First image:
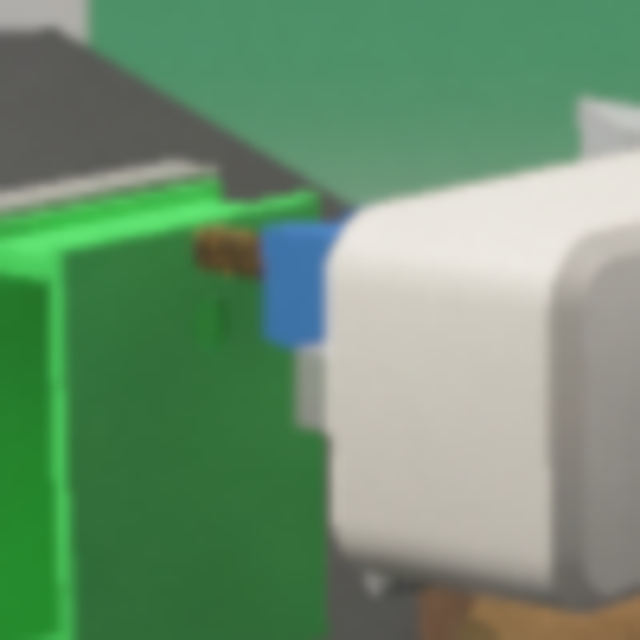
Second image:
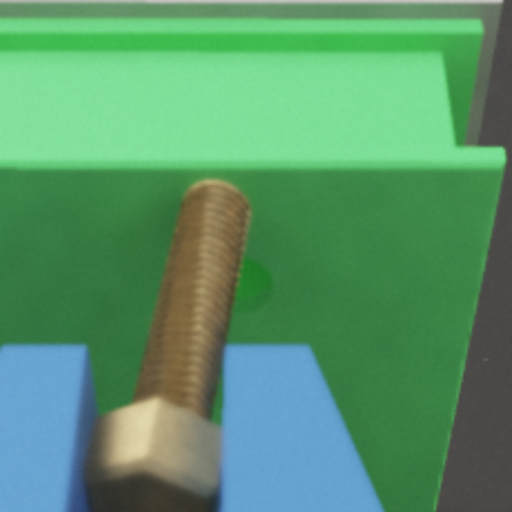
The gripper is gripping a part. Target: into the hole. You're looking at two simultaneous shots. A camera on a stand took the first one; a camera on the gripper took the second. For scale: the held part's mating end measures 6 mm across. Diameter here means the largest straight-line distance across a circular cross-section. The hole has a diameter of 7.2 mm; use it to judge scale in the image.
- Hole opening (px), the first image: [211, 323]
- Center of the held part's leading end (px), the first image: [208, 248]
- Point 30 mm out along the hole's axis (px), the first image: [393, 349]
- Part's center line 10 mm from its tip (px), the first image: [260, 257]
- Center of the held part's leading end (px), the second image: [216, 206]
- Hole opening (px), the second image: [234, 286]
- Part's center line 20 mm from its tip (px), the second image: [177, 385]
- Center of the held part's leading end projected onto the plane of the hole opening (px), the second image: [217, 199]
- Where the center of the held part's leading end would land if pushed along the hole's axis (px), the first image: [203, 248]
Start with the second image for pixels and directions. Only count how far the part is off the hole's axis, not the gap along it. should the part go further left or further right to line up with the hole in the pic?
further right
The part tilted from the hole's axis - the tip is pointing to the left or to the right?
Right
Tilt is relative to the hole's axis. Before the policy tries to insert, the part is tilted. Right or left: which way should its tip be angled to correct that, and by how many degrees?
Left, 7 degrees
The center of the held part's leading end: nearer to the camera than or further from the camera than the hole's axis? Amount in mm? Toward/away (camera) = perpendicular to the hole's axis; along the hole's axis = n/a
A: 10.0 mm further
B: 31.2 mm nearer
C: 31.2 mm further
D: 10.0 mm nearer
D
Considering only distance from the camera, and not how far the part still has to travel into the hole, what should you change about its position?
Move it farther from the camera
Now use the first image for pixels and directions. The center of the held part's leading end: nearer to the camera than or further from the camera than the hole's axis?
Nearer
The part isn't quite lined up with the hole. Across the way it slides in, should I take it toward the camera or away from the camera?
away
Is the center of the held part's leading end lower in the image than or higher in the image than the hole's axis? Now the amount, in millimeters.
9.5 mm higher
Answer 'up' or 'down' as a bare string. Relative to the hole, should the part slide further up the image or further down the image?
down
